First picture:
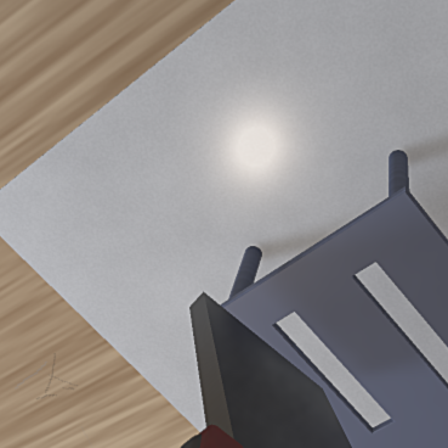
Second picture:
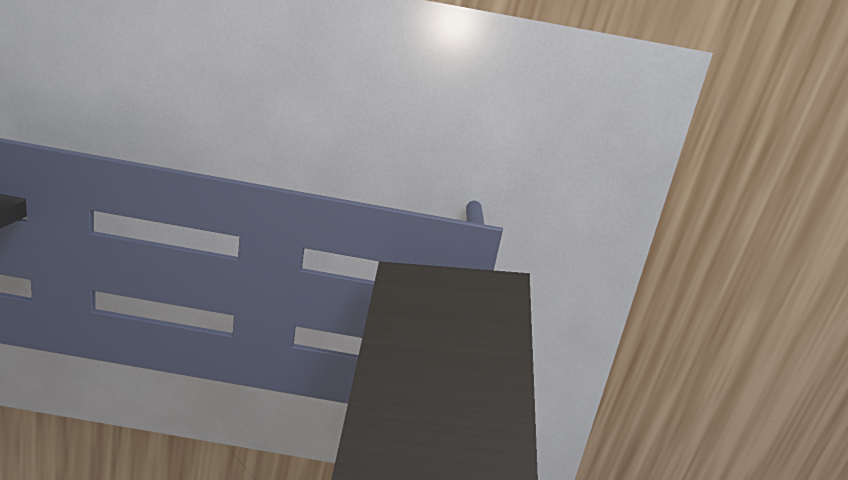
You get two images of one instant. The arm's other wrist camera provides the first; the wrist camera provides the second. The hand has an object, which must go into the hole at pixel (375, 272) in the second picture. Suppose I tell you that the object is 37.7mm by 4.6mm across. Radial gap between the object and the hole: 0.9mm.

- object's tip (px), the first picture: [258, 348]
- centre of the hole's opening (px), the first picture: [334, 374]
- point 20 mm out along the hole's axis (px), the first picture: [328, 436]
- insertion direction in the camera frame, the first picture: [0.09, -0.40, 0.91]
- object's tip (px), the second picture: [453, 273]
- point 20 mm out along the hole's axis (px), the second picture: [364, 306]
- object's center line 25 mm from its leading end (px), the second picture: [446, 353]
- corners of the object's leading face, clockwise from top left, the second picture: [379, 260], [529, 272], [527, 285], [379, 273]
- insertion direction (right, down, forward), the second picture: [0.05, -0.34, 0.94]
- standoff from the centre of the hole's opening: 6.4 mm
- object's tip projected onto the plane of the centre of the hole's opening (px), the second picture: [453, 263]
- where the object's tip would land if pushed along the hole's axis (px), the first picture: [262, 331]

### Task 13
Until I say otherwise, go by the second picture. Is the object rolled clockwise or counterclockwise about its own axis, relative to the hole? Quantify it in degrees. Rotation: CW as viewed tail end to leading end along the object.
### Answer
7° counterclockwise

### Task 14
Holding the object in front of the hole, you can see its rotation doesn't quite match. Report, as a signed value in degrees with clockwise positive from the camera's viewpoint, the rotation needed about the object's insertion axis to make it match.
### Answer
+7 degrees

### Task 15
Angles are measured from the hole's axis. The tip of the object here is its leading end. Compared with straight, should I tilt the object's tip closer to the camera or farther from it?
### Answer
Farther from the camera.

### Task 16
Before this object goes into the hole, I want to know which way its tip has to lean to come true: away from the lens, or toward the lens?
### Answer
Away from the lens

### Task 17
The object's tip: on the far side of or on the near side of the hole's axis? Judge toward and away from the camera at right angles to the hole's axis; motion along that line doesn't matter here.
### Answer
near side

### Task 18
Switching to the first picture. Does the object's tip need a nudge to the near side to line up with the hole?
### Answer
no

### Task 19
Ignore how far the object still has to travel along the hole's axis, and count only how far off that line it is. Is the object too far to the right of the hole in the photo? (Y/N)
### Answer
N

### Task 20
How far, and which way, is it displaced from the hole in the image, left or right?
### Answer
18.9 mm left
